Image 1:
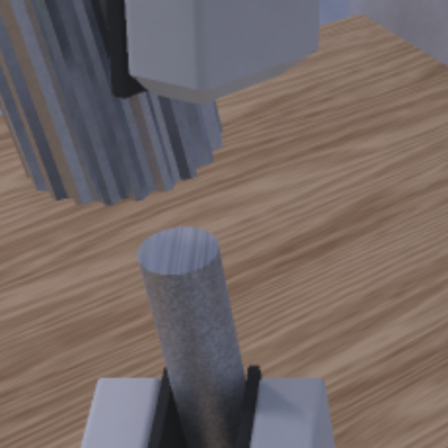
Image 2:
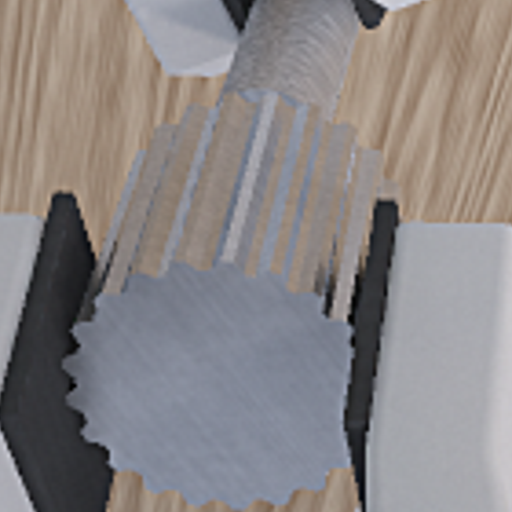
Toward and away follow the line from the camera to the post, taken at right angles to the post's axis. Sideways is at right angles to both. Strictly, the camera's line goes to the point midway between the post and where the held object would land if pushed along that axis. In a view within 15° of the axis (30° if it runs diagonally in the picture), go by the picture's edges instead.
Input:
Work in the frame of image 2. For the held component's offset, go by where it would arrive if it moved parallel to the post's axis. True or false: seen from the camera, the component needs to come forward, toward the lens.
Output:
False
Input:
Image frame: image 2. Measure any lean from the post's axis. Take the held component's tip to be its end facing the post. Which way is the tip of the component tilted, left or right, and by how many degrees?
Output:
Left, 2 degrees
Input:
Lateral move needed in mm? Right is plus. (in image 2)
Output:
-1.5 mm
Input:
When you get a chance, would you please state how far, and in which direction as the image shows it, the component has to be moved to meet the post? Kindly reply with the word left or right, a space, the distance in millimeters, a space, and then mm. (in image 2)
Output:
left 1.5 mm
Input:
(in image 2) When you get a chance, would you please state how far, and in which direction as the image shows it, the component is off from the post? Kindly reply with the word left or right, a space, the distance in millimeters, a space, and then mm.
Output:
right 1.5 mm
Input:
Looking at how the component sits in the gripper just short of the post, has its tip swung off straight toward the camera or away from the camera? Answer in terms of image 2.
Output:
Its tip has swung 2° away from the camera.
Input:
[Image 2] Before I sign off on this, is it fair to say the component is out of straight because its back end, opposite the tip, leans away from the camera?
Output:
No
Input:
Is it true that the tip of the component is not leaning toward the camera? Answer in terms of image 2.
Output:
Yes
